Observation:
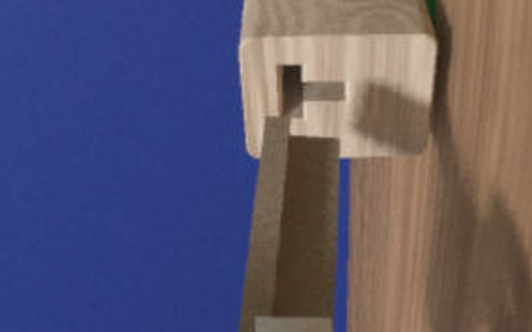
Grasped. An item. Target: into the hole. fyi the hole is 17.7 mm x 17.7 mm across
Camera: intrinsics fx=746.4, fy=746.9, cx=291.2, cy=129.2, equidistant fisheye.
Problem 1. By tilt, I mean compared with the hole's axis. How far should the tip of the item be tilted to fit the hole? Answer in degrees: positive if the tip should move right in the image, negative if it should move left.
-4°
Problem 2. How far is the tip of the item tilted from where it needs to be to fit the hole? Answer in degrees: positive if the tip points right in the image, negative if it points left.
+4°
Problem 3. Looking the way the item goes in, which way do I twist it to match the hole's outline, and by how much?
Counterclockwise, 3°
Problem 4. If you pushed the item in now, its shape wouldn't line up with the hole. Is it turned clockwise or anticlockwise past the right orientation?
It's turned clockwise past it.
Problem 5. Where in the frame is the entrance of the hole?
(313, 93)
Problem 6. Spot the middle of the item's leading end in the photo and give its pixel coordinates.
(302, 144)
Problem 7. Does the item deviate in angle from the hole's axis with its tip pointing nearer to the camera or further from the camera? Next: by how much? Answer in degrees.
7 degrees nearer
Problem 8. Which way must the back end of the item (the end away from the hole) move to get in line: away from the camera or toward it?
Toward it
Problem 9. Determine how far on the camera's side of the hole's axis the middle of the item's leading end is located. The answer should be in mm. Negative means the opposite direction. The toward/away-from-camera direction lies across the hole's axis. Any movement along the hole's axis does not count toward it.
5.5
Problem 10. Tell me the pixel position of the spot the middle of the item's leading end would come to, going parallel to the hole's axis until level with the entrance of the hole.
(301, 77)
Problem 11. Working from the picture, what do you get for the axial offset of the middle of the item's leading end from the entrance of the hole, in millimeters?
27.6
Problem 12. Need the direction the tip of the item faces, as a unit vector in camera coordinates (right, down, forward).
[0.07, -0.72, 0.69]
